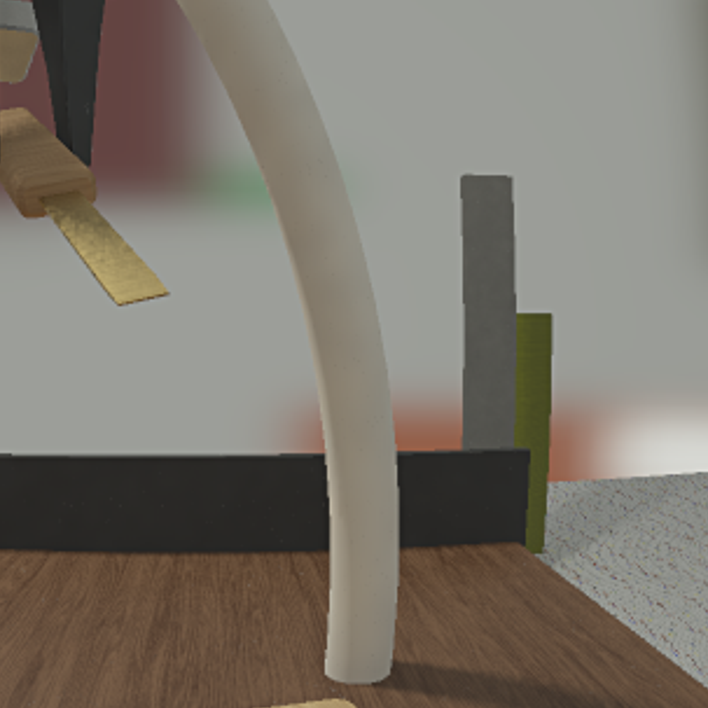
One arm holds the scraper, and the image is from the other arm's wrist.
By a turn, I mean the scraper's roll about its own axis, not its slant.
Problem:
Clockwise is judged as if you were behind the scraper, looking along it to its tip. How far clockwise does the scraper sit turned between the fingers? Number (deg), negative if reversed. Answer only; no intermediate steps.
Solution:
17
